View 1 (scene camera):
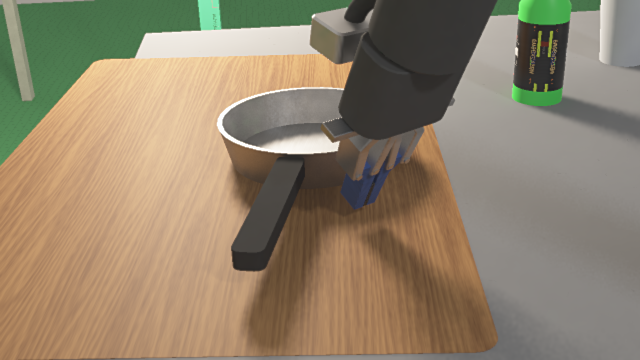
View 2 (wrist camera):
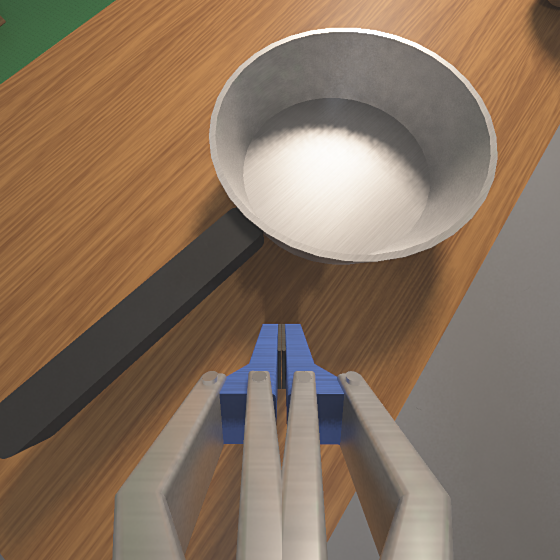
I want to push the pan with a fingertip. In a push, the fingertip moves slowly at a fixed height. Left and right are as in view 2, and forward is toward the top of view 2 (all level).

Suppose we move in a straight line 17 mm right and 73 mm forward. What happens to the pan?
It slides along with almost no turn.
